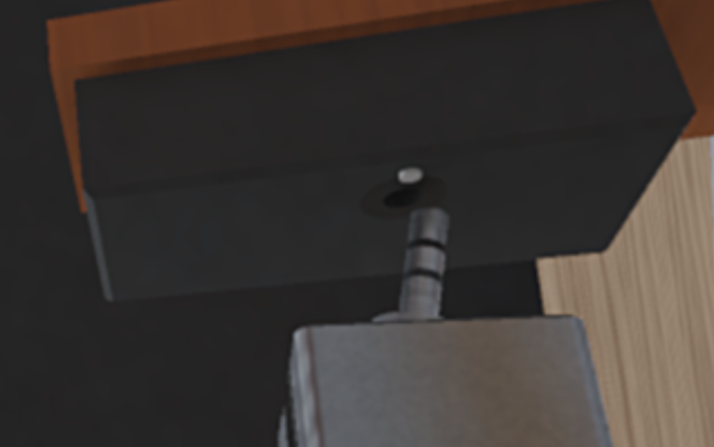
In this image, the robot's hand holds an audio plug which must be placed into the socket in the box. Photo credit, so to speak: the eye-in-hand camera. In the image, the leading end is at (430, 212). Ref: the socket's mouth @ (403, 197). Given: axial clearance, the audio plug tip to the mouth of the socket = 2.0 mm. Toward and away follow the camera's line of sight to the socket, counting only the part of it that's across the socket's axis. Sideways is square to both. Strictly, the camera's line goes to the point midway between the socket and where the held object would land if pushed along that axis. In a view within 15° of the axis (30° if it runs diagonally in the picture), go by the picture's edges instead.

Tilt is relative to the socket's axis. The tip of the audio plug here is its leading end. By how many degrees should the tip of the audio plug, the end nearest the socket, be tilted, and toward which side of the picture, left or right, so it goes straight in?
16° to the left
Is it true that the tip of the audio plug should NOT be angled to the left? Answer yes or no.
no
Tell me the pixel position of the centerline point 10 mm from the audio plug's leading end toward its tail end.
(420, 296)
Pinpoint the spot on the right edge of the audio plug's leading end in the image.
(443, 212)
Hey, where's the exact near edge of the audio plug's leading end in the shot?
(429, 206)
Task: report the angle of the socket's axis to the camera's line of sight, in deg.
61
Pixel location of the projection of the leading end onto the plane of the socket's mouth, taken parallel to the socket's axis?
(426, 196)
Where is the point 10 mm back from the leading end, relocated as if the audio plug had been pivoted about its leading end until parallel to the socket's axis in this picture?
(452, 297)
